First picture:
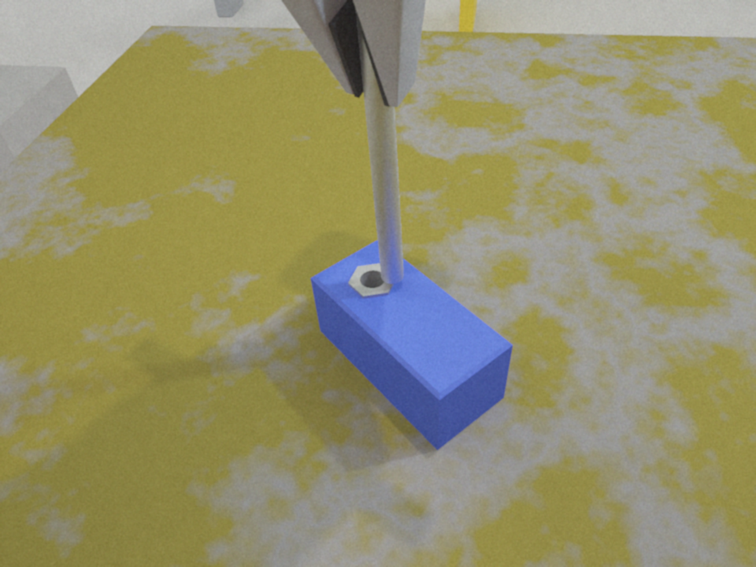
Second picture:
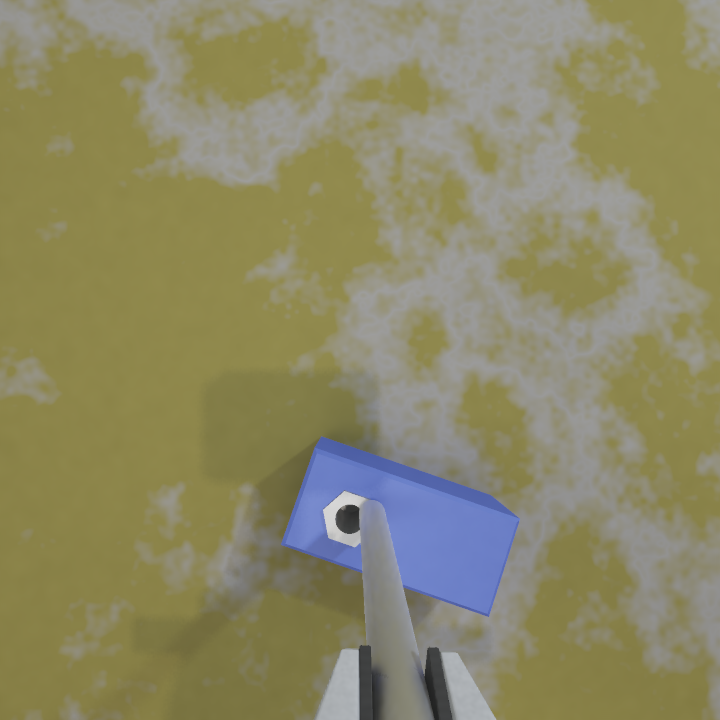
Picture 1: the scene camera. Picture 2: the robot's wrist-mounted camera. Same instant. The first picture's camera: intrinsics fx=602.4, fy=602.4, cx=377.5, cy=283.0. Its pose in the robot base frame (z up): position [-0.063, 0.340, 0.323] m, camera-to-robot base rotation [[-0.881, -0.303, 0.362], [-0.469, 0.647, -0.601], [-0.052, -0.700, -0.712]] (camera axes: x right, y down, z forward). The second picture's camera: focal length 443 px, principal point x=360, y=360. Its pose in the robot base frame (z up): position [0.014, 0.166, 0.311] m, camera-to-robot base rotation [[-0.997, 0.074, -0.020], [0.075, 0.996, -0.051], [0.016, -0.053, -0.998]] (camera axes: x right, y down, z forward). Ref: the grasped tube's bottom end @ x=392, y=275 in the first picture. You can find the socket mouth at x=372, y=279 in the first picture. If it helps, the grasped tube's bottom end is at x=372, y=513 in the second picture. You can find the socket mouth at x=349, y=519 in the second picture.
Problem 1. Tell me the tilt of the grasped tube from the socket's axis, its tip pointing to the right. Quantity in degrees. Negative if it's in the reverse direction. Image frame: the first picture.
1.0
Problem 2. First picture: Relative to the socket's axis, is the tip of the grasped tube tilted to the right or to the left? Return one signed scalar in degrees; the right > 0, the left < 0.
1.0
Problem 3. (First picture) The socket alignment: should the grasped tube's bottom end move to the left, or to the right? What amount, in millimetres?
7.2 mm left
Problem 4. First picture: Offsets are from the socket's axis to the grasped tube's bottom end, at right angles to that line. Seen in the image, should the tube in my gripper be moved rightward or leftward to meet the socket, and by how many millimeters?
Leftward, 7.2 mm
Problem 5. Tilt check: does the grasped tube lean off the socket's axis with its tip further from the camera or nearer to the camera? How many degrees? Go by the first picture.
2.0° further
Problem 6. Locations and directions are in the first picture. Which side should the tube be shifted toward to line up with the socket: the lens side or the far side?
the far side
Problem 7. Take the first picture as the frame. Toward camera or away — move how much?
1.7 mm away from the camera.
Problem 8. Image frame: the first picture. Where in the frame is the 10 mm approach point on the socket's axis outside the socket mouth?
x=370, y=258
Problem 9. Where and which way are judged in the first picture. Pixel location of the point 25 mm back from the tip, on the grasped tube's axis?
x=388, y=223
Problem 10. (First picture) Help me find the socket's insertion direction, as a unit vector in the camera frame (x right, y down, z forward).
[0.05, 0.70, 0.71]
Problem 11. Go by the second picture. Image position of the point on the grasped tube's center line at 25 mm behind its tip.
x=376, y=545
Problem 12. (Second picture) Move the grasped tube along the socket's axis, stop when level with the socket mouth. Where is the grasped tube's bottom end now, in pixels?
x=371, y=510
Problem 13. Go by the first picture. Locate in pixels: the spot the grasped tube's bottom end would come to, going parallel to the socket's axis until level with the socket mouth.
x=392, y=281
